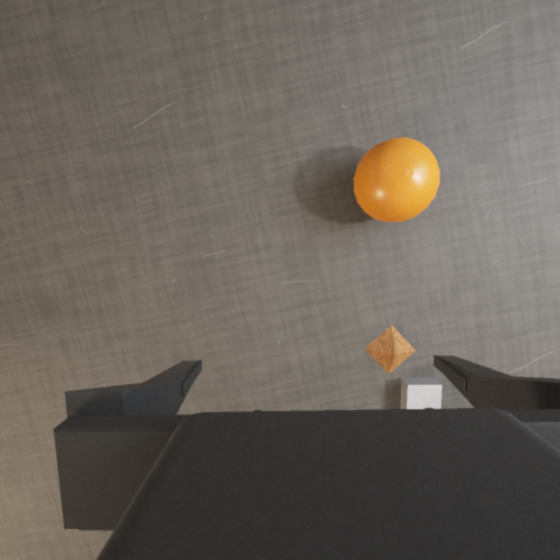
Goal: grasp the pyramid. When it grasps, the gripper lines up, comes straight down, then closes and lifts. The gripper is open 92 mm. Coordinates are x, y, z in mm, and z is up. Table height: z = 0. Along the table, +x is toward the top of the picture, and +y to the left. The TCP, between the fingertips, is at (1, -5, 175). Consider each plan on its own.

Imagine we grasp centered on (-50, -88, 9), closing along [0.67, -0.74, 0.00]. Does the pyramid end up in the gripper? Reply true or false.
false

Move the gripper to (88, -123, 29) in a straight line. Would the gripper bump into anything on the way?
Yes

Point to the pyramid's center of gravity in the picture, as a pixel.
(391, 350)

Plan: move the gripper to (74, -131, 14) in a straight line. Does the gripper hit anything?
Yes.
